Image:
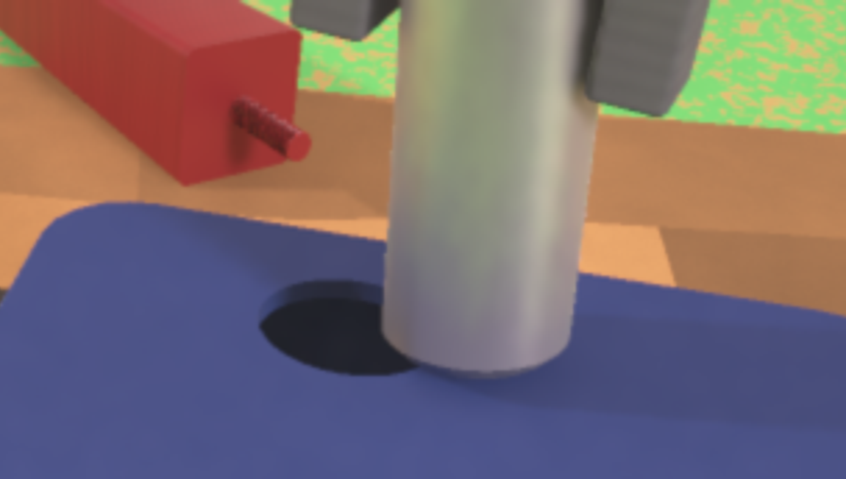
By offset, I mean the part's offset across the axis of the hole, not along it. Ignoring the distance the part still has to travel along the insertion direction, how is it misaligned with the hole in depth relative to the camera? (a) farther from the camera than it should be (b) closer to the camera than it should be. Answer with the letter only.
b

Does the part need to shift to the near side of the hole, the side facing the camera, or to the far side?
far

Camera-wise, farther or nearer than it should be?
Nearer

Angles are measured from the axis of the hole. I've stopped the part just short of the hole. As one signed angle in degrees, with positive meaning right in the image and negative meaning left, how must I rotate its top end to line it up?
5.8°

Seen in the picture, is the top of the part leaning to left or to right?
left

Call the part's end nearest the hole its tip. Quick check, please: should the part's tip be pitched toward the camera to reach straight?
No

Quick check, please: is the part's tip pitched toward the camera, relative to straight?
Yes

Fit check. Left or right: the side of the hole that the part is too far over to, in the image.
Right

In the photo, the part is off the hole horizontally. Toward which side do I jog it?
The left side

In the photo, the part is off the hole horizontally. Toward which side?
The right side
